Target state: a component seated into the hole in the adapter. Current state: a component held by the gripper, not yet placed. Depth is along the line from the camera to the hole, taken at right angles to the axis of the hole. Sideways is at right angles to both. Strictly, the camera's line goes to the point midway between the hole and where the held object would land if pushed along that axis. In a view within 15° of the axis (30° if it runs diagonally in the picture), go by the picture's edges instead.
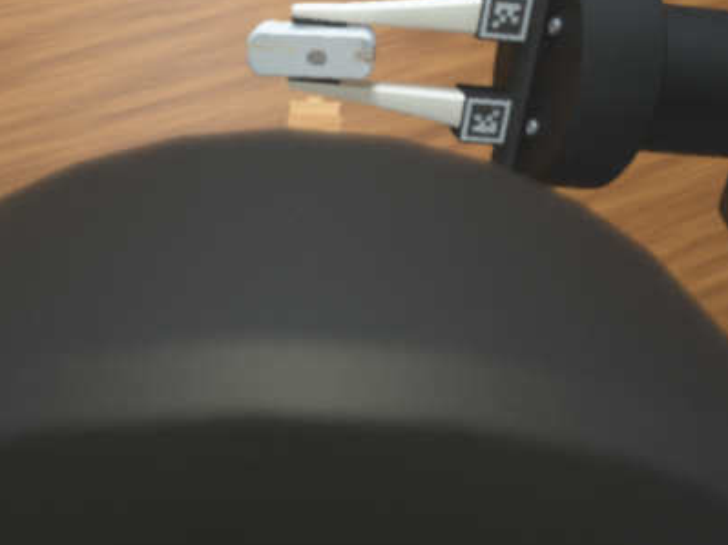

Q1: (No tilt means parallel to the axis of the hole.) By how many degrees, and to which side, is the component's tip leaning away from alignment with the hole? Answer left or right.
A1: 6 degrees, left
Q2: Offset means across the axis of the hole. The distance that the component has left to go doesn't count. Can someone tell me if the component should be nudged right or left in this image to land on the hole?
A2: It should be nudged left.
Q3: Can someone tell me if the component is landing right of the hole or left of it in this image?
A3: It's landing right of it.
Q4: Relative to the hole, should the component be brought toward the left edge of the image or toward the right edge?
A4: It should be brought toward the left edge.
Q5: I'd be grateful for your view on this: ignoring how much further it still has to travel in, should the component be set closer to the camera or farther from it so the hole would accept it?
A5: closer
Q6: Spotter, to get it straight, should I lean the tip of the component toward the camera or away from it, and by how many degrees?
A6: Toward the camera, 3°
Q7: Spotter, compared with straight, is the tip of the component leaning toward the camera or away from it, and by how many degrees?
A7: Away from the camera, 3°
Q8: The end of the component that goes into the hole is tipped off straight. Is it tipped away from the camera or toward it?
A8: away
